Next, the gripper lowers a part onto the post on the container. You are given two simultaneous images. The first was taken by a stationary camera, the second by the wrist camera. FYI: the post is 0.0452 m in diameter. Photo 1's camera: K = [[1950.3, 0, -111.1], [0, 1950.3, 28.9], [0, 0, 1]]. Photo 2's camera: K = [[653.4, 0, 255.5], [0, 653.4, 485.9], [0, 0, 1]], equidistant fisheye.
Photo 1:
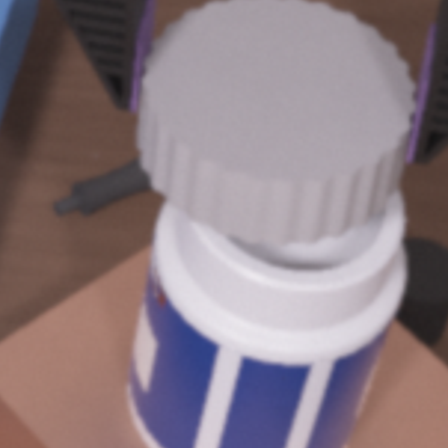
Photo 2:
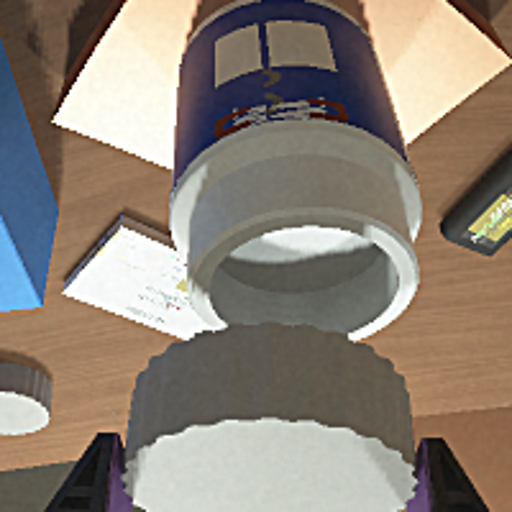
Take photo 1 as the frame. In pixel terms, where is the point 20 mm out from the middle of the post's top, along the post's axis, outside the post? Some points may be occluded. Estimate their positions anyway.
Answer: (311, 136)
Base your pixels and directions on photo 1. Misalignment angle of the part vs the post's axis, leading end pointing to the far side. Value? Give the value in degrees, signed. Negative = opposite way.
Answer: -4
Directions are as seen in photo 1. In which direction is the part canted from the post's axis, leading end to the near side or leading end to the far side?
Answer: Near side
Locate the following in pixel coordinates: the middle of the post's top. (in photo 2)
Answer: (304, 292)
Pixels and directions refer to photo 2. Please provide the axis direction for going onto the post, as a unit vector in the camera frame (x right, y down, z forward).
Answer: [-0.04, -0.93, 0.35]
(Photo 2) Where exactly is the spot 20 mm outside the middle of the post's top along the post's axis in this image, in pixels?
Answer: (313, 380)
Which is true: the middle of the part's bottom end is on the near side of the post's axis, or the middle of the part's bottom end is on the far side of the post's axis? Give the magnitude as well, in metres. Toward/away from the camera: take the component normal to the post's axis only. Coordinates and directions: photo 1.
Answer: 0.0071 m to the near side
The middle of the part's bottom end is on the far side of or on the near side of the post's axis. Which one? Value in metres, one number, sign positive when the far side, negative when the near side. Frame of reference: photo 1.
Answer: -0.0071
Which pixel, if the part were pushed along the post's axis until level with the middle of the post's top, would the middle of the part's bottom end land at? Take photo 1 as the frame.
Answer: (252, 214)
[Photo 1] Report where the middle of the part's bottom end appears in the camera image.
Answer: (269, 147)
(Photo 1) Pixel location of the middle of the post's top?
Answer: (294, 198)
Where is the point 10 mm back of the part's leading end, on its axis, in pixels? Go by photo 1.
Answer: (274, 110)
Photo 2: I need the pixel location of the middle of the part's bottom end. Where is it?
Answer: (270, 408)
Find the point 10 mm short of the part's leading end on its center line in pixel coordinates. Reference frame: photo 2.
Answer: (270, 456)
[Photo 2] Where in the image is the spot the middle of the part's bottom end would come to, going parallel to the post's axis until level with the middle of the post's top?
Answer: (264, 313)
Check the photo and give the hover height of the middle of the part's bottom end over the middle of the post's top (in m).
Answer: 0.0218
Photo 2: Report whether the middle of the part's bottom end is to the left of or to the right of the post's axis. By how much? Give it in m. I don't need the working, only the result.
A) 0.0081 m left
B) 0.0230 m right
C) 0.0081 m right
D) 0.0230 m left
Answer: A
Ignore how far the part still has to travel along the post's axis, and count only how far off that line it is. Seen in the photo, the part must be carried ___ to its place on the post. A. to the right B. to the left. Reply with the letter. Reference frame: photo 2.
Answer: A
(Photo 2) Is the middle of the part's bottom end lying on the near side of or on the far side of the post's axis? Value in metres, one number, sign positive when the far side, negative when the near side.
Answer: 0.0061
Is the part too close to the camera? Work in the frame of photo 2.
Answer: No.
